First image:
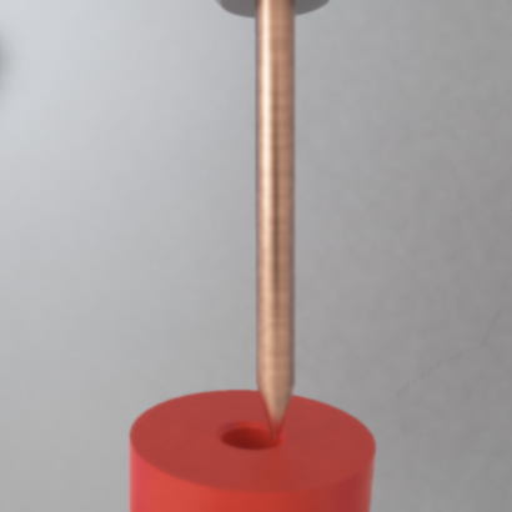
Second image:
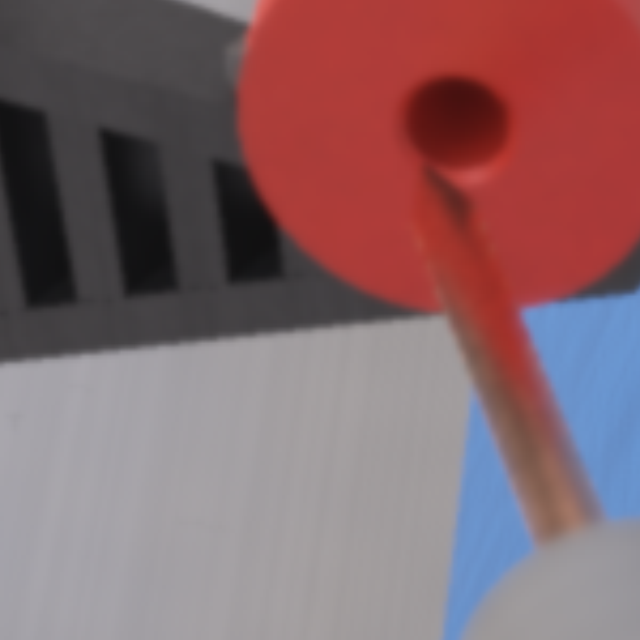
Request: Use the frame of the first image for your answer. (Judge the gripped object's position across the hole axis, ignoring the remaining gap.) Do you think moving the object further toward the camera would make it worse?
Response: Yes

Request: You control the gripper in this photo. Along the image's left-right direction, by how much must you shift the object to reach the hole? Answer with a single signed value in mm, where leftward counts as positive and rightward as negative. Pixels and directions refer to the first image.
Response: +2 mm

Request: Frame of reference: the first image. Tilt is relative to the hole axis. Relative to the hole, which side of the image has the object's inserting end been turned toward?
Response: Right

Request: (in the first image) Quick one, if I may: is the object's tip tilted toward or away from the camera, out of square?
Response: Toward

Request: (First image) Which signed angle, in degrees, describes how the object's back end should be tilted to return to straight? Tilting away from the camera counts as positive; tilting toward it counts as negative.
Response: -17°

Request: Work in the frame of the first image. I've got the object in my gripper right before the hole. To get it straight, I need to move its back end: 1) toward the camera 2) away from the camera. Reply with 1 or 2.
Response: 1
